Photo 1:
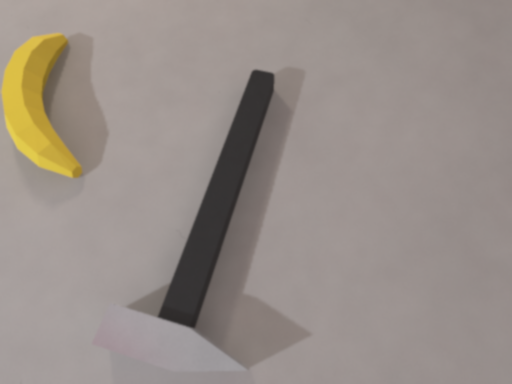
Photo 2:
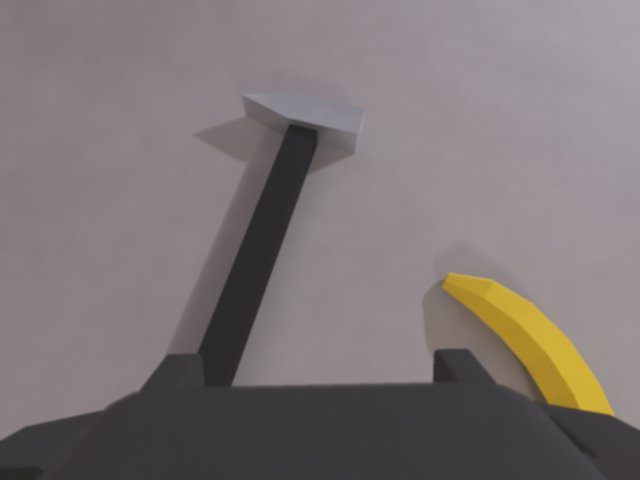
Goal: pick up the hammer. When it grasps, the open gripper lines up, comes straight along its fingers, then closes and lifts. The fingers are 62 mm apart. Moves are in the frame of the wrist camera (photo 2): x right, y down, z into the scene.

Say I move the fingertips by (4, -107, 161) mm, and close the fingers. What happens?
It's held firmly, and lifts cleanly.
